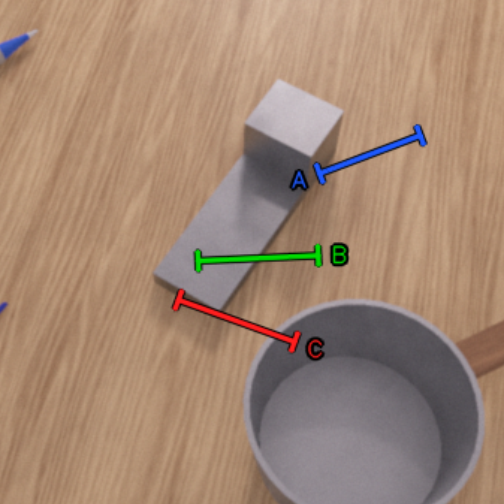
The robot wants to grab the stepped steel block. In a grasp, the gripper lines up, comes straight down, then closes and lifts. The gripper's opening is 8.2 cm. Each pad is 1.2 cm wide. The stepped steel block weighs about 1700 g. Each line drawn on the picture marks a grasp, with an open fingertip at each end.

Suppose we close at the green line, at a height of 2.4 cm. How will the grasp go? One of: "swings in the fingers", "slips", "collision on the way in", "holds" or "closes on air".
closes on air
